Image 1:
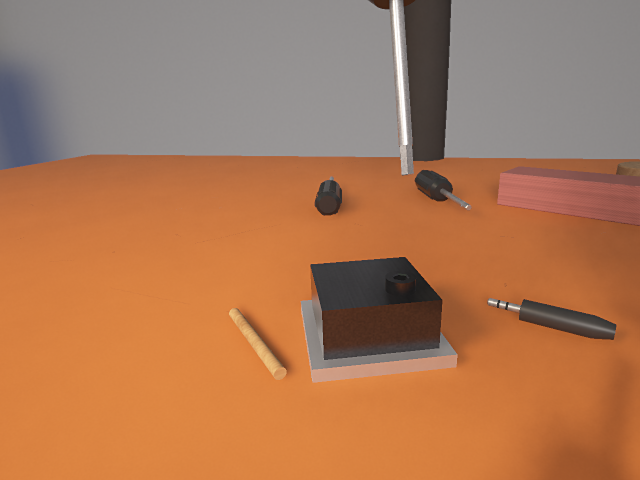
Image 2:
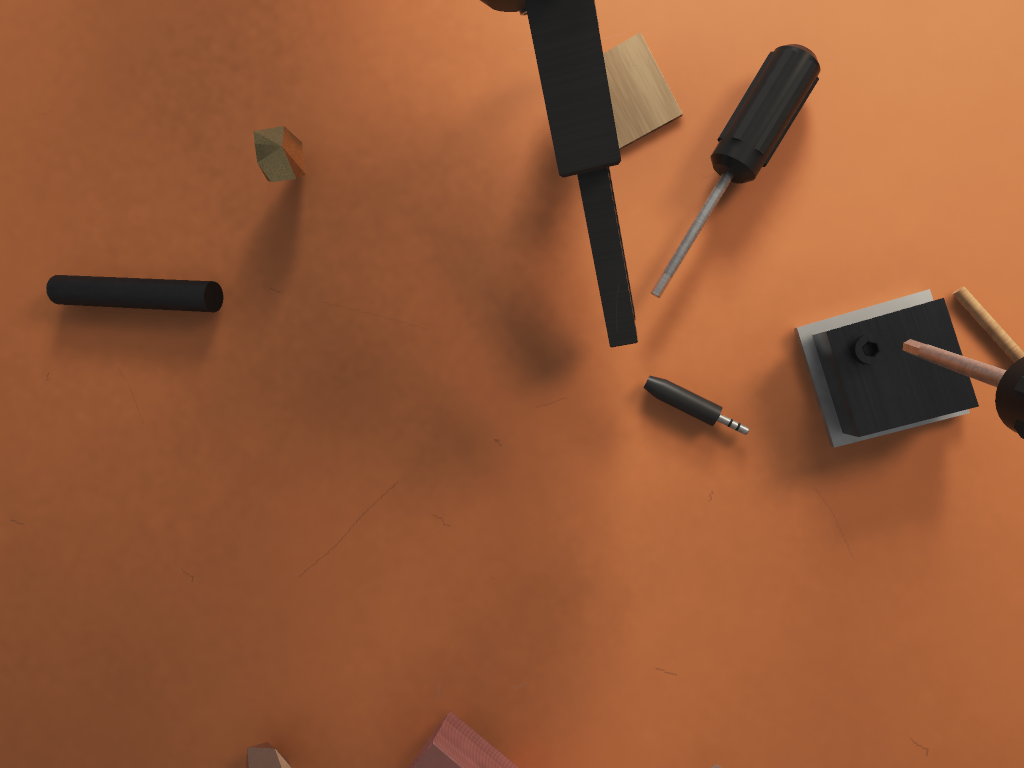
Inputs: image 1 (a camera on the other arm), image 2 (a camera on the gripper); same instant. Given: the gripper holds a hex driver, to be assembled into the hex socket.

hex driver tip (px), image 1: [407, 175]
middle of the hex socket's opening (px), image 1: [400, 276]
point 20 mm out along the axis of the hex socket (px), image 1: [402, 225]
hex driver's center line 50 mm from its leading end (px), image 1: [397, 24]
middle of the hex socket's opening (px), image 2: [871, 348]
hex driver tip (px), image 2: [909, 346]
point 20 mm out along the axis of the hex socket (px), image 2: [892, 345]
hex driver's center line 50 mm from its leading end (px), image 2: [1011, 382]
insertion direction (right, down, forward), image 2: [0.18, 0.00, 0.98]
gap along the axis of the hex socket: 38 mm
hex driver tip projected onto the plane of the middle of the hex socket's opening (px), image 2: [867, 351]
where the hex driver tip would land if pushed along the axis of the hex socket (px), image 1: [404, 275]
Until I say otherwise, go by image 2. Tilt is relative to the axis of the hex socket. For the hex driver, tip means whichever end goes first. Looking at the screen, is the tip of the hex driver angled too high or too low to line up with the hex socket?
Too high
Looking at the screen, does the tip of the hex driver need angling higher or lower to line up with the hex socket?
Lower
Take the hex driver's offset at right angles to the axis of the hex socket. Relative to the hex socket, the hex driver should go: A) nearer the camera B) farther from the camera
B
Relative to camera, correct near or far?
Far
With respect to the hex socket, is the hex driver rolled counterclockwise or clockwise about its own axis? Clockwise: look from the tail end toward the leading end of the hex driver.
clockwise
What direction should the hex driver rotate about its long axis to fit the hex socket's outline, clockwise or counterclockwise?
counterclockwise
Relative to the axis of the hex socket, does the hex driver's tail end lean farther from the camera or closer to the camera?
farther
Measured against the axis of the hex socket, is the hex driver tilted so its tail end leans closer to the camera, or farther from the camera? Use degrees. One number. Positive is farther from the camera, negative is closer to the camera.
3.2
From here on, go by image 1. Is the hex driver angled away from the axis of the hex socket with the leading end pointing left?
no
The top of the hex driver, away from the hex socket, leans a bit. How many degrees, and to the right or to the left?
5.5° to the left
